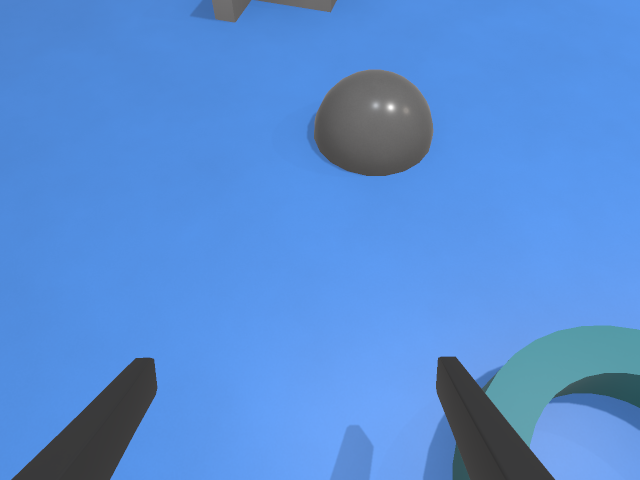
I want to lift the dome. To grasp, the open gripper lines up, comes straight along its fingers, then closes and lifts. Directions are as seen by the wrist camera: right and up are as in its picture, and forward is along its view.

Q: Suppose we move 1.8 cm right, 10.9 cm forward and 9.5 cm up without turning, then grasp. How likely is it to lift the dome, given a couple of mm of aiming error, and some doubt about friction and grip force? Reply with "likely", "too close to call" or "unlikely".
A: unlikely
